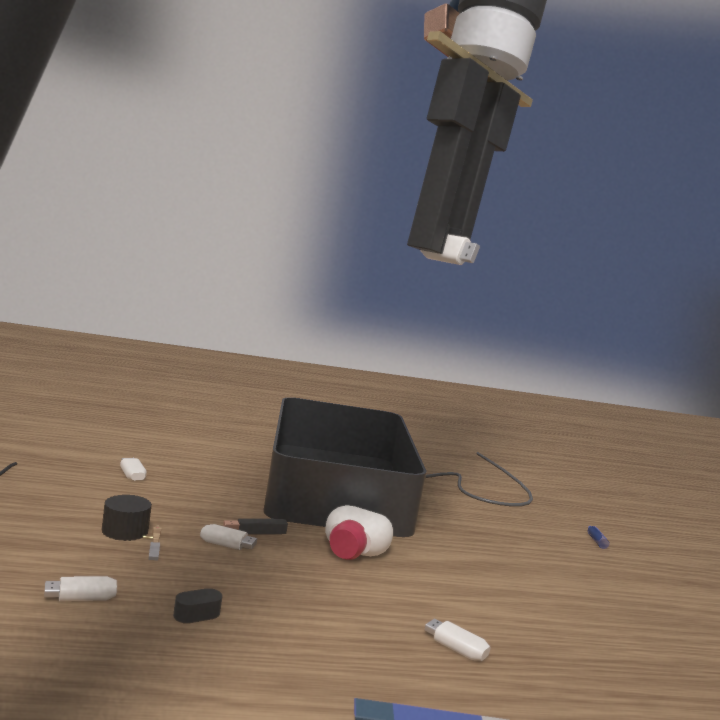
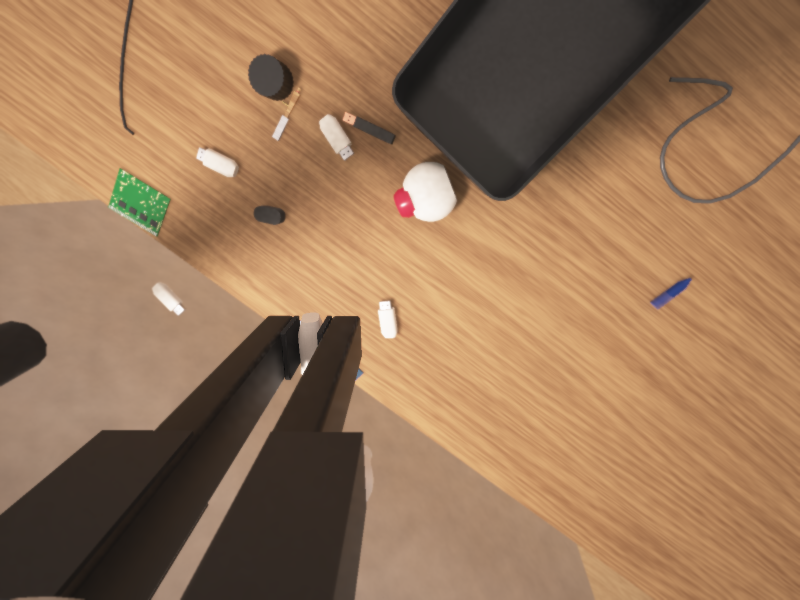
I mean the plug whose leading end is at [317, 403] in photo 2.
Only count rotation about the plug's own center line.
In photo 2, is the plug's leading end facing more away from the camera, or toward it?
away

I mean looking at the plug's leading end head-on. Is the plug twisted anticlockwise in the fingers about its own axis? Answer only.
no
